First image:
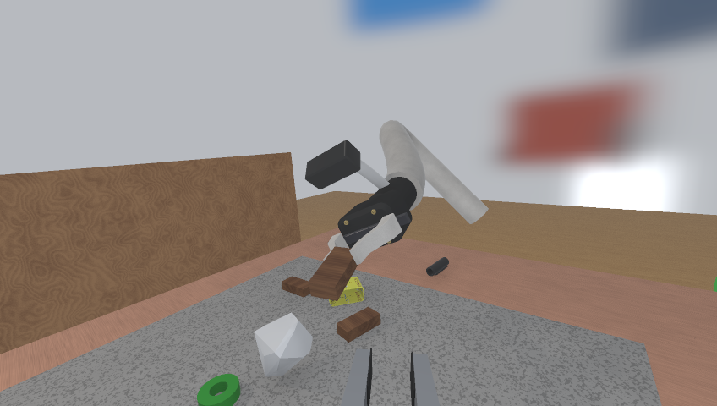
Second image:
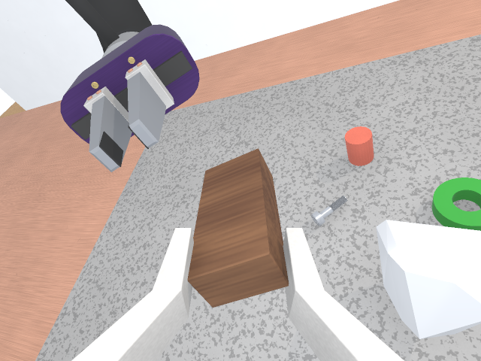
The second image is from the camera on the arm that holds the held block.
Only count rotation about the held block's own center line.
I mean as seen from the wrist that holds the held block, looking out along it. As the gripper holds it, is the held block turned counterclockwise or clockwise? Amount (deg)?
26° counterclockwise
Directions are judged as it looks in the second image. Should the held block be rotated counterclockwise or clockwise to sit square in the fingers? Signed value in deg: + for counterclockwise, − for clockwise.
-26
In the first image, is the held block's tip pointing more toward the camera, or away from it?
toward
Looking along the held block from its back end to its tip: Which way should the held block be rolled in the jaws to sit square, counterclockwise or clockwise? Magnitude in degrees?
26° clockwise
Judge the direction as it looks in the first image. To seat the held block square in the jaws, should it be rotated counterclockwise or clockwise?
counterclockwise
